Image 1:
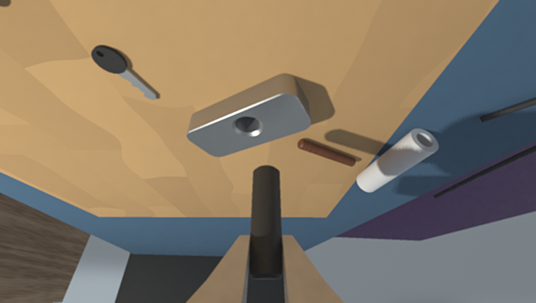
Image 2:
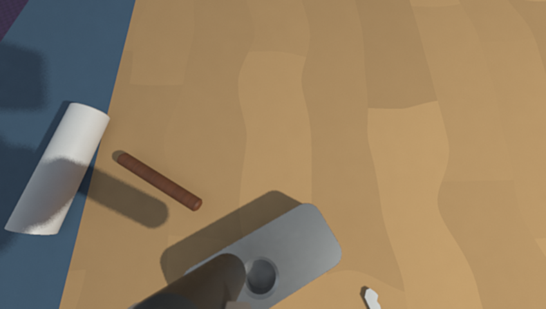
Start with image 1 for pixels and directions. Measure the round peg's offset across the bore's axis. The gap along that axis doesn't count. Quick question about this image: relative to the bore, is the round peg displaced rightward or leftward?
It's displaced rightward.

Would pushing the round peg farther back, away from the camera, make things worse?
Yes

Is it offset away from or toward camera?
Away
